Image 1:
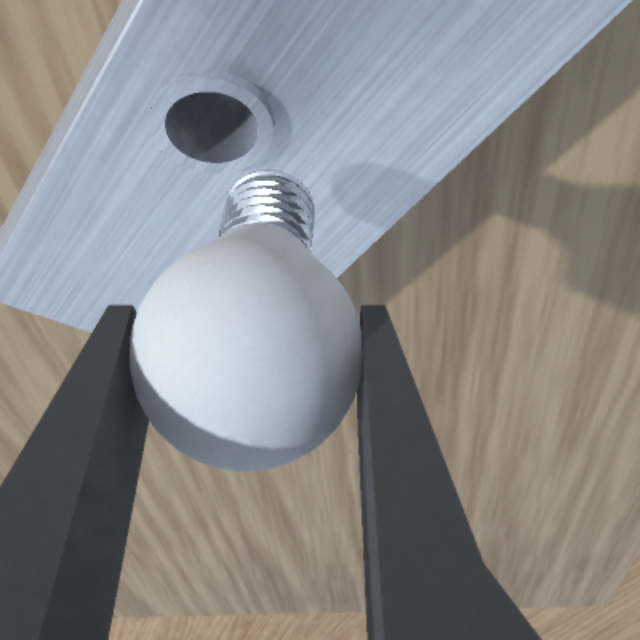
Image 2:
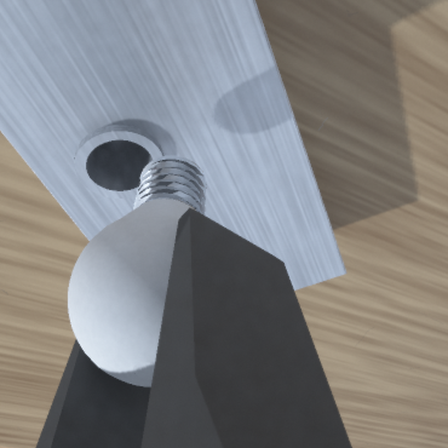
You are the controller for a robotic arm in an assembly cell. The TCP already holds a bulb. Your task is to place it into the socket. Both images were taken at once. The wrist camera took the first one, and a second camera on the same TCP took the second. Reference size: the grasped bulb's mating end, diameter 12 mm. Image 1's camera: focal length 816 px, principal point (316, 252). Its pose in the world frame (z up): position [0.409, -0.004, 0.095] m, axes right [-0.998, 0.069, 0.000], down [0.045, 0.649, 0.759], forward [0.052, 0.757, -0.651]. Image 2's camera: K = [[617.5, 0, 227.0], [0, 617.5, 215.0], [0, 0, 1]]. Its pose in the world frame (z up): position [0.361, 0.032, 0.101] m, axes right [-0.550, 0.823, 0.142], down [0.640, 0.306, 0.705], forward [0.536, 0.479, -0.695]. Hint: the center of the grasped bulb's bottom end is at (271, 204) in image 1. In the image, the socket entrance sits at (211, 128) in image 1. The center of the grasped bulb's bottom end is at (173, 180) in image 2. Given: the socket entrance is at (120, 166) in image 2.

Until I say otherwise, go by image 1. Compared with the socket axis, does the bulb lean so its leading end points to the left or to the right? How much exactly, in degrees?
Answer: right, 4°

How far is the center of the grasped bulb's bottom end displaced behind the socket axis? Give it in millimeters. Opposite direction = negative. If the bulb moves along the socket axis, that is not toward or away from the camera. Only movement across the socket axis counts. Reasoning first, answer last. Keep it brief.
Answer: Image 1: leading end at (271, 204), socket at (211, 128)
Image 2: leading end at (173, 180), socket at (120, 166)
Let g be the gap along the axis, d the offset away from image 1's camera, and s the offset to the right in image 1
s ≈ 8.7 mm
In image 1 it looks 8.7 mm out along the axis: 0.66 g + 0.75 d - 0.04 s = 8.7
In image 2 it looks 9.2 mm across the axis (right is positive): 0.77 d + 0.64 s = 9.2
Solving: g = 8.3 mm, d = 4.7 mm
Answer: 4.7

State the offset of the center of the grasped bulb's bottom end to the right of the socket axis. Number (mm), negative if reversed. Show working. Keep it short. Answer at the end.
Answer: Leading end at (271, 204), socket at (211, 128)
Gap along the axis ≈ 8.5 mm
Pushed straight in, it lands at (273, 160)
Its miss has a component of 63.9 px to the right
Scale that way ≈ 7.35 px/mm
Offset = 63.9 / 7.35 = 8.7 mm
Answer: 8.7

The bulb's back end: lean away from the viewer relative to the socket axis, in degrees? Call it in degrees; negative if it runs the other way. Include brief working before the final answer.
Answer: Leading end at (271, 204)
30 mm back along its center line: (244, 374)
If it were straight, that would be at (260, 403)
The difference has a component of 23.9 px toward the viewer
At about 4.92 px/mm, that's 23.9 / 4.92 = 4.9 mm
Its back end leans asin(4.9 / 30) = 9° that way, so its leading end points away from the viewer
Answer: -9
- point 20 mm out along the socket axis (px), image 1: (197, 240)
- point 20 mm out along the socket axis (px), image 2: (122, 245)
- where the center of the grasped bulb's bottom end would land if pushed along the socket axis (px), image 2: (169, 150)
